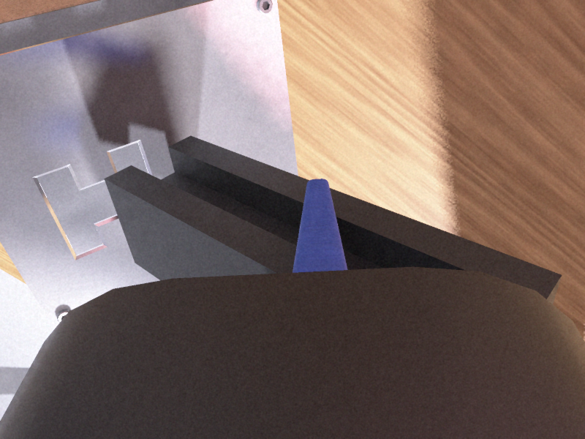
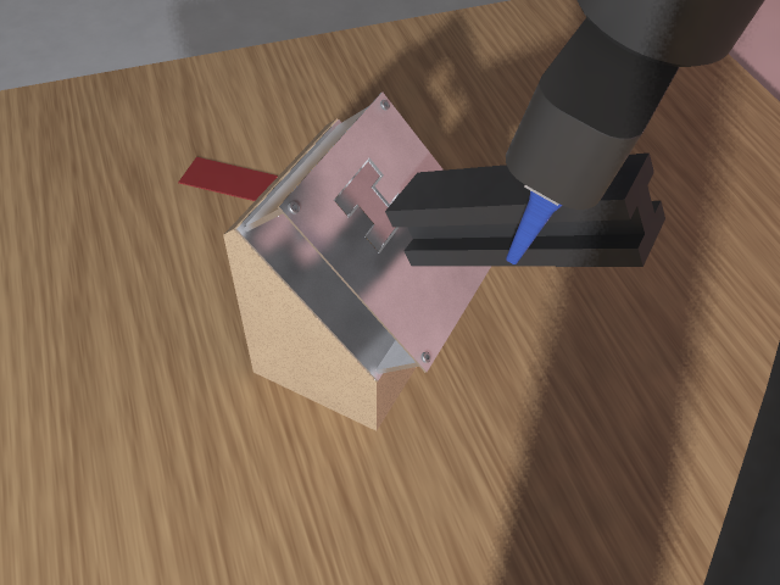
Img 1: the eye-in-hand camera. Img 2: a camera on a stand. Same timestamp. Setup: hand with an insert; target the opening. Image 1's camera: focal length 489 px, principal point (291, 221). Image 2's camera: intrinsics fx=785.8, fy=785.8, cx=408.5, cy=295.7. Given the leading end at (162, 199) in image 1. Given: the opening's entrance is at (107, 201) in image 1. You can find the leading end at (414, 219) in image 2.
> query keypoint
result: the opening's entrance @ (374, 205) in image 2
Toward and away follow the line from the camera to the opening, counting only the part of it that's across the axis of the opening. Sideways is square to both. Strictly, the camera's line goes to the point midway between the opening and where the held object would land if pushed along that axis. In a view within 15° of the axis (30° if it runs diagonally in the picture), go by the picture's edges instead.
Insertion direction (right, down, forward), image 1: [-0.52, -0.48, 0.71]
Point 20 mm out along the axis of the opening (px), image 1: (121, 228)
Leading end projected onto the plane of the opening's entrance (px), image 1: (149, 180)
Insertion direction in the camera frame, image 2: [-0.64, 0.19, 0.74]
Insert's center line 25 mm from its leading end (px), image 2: (454, 217)
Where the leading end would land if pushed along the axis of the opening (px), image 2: (395, 226)
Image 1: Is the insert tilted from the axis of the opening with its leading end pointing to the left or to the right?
Left
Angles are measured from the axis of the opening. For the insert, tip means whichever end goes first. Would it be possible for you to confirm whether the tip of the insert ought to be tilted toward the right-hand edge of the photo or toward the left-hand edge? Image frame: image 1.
It ought to be tilted toward the right-hand edge.
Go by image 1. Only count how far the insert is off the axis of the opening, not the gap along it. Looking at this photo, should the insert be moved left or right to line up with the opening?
It should be moved left.
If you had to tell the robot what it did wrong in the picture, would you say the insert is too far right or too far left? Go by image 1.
I'd say it's too far right.
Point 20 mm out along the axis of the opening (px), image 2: (398, 194)
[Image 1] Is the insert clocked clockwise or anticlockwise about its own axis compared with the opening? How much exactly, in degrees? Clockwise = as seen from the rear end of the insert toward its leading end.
2 degrees clockwise
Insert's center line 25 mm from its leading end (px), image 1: (209, 223)
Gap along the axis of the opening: 15 mm
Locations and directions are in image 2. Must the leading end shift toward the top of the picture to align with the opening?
Yes
